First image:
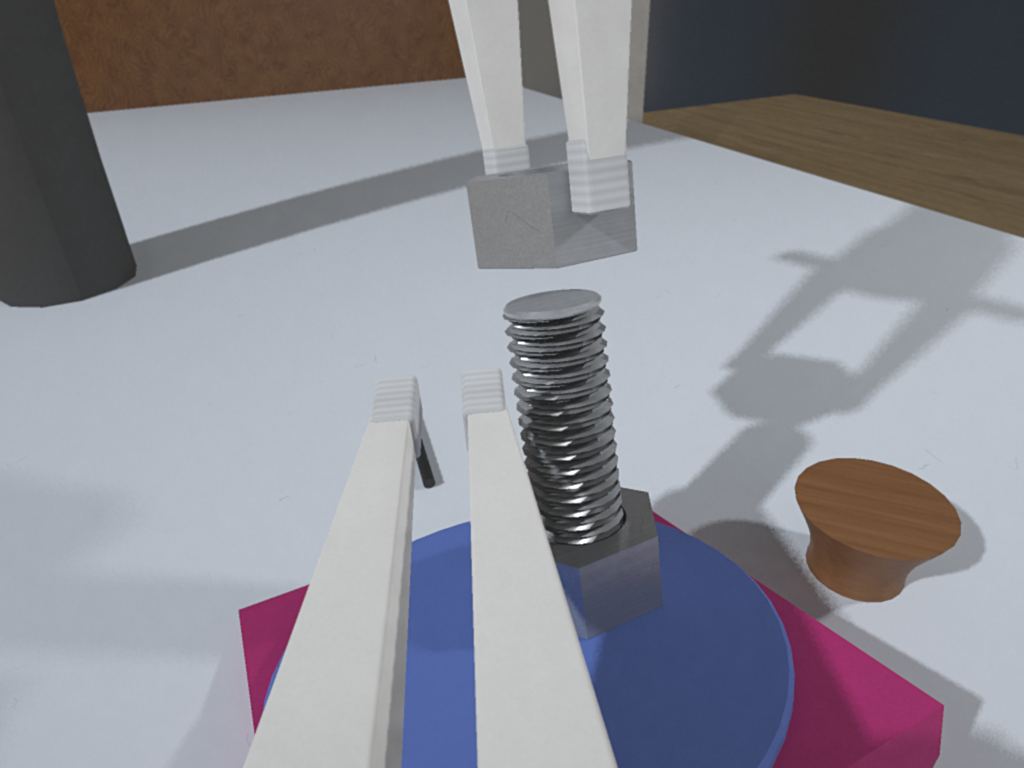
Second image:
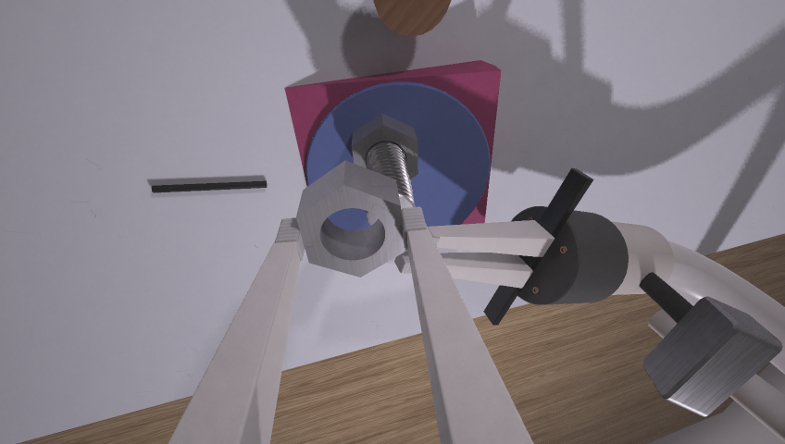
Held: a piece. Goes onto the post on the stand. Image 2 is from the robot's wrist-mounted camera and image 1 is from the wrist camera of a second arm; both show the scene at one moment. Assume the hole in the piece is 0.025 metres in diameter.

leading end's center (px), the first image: [557, 252]
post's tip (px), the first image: [551, 300]
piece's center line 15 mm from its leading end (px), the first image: [550, 192]
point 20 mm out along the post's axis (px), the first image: [540, 212]
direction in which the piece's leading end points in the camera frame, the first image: [0.12, 0.93, 0.35]
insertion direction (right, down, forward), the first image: [0.14, 0.93, 0.33]
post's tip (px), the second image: [391, 215]
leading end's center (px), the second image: [353, 207]
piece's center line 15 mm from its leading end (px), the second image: [353, 227]
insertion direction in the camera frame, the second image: [-0.06, -0.58, 0.81]
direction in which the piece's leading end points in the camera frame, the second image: [-0.08, -0.57, 0.82]
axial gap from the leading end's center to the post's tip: 7.8 mm
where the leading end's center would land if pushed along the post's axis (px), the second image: [353, 197]
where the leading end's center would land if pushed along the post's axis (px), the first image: [560, 282]
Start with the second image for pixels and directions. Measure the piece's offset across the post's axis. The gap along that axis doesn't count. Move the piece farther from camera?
Yes
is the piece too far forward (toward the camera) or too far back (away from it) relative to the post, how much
too far forward, 10.2 mm
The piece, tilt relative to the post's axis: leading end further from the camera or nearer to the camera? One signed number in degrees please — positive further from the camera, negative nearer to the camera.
0
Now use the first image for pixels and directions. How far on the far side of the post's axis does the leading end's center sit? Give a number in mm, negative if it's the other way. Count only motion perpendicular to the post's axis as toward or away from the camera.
19.5
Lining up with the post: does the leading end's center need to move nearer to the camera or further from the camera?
nearer
